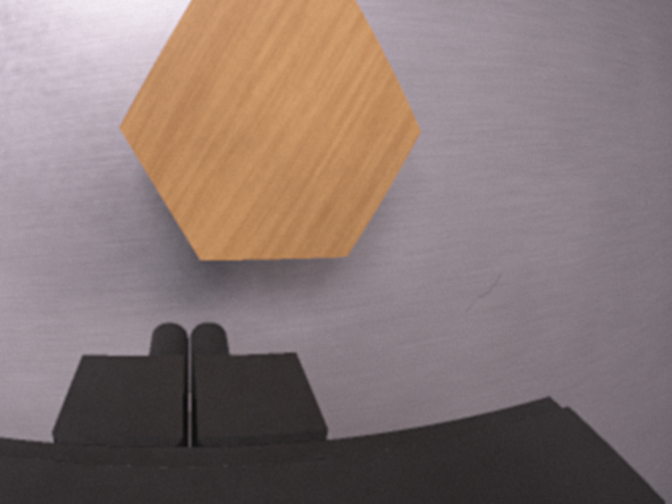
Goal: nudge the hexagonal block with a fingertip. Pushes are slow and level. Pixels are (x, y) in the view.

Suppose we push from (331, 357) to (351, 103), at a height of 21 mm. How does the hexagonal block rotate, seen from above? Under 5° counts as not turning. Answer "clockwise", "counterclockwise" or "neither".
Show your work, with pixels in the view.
In the view, it goes mostly up.
The center of mass is at (267, 123). Projected to the push's height, it's at (273, 124).
The push's line passes right of the center of mass.
Pushing up, right of the center of mass, turns it counterclockwise.
Answer: counterclockwise
